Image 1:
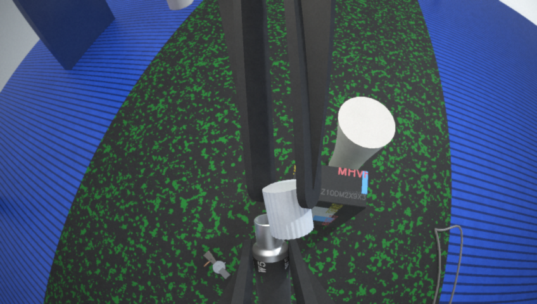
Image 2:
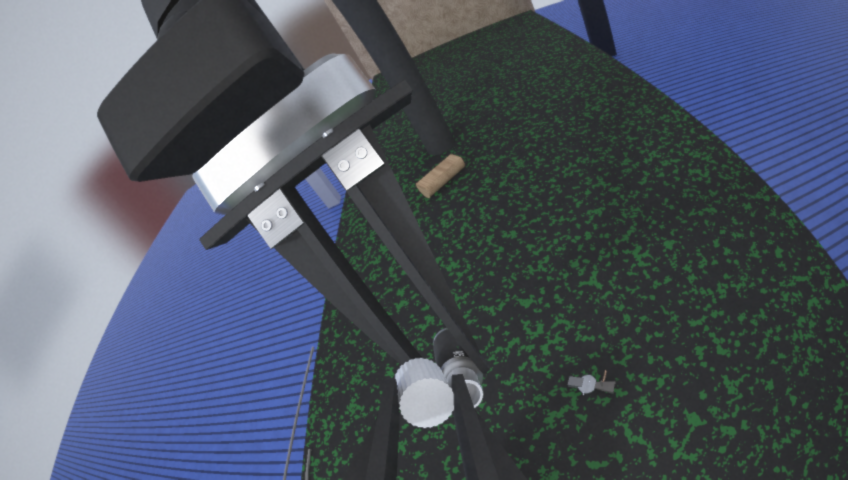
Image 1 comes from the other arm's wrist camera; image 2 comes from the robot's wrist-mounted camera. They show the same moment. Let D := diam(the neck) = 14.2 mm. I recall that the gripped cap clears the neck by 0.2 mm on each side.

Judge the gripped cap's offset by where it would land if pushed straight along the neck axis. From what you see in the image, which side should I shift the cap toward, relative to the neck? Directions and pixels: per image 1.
The left

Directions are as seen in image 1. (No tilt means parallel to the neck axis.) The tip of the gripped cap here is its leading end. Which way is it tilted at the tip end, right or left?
right

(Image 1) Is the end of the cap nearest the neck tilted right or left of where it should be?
right

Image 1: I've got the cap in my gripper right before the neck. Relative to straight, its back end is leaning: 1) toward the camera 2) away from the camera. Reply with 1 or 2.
2

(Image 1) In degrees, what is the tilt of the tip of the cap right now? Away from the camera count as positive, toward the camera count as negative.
-4°

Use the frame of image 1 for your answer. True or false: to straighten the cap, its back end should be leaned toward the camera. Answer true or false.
true

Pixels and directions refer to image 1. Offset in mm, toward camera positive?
17.2 mm

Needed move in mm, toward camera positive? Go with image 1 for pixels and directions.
-17.2 mm
